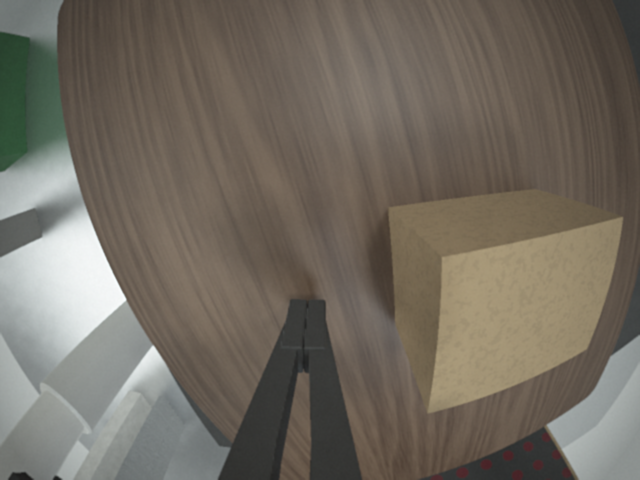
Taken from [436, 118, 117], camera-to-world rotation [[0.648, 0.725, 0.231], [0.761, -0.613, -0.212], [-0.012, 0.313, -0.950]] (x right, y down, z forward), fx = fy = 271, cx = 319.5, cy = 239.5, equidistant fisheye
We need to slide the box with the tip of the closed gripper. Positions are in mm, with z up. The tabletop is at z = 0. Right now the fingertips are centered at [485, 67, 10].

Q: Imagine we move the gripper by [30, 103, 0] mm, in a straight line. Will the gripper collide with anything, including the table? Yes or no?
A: Yes

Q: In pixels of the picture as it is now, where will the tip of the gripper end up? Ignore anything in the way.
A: [510, 223]

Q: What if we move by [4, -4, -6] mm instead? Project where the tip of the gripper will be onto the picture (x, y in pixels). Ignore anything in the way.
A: [307, 314]

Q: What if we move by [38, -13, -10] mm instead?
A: [335, 354]

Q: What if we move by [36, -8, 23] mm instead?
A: [344, 395]
